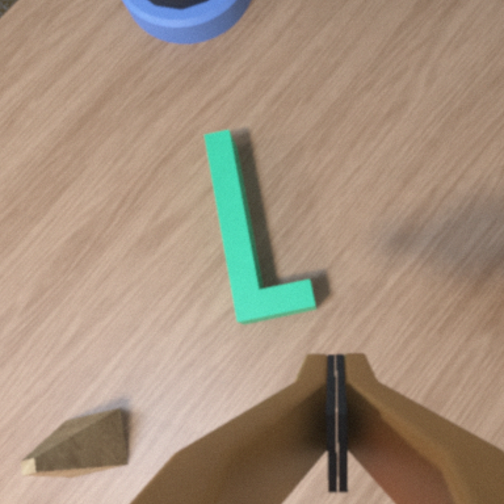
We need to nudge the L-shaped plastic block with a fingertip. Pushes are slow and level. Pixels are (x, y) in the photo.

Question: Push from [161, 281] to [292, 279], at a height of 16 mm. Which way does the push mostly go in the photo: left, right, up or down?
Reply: right

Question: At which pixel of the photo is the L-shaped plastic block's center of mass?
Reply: [247, 242]

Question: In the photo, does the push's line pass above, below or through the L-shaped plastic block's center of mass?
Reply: Below it

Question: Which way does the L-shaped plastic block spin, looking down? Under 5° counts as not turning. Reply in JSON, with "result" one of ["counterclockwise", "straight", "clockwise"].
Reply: {"result": "counterclockwise"}
